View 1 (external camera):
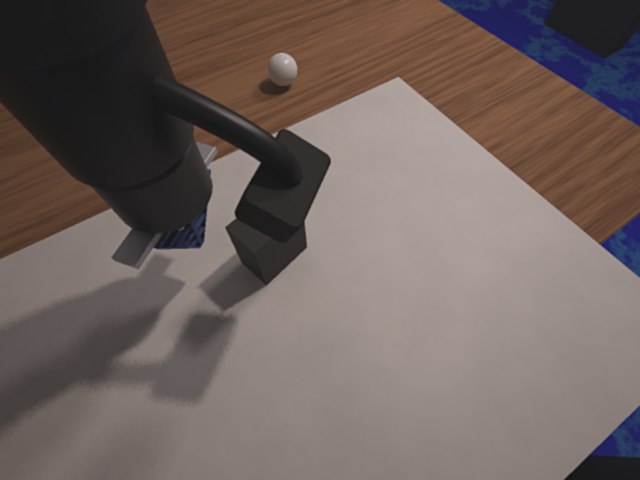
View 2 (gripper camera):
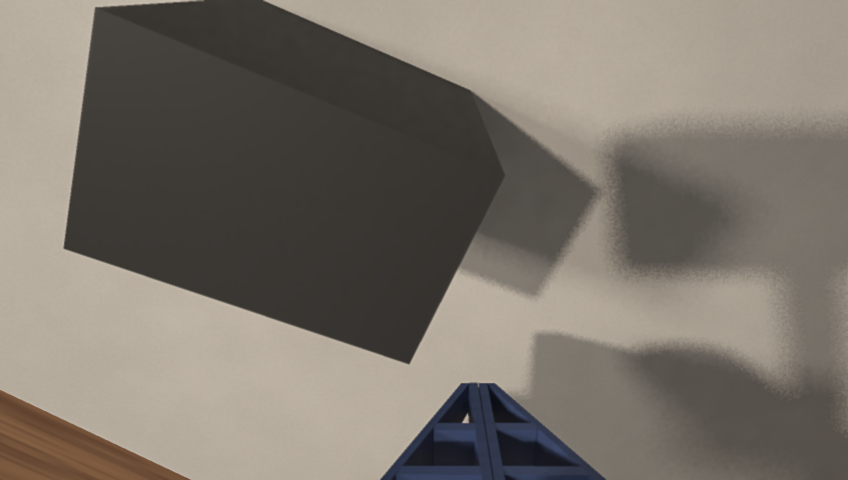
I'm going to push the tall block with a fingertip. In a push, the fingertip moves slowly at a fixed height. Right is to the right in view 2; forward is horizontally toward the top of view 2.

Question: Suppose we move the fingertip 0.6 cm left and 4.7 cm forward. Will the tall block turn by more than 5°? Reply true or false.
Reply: true

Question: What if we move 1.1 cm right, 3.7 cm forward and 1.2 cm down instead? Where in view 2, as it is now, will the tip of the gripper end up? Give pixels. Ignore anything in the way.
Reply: (535, 208)

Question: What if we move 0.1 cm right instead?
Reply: (480, 397)

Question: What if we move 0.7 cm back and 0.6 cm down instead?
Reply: (473, 402)

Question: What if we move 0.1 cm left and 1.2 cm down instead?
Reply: (468, 359)
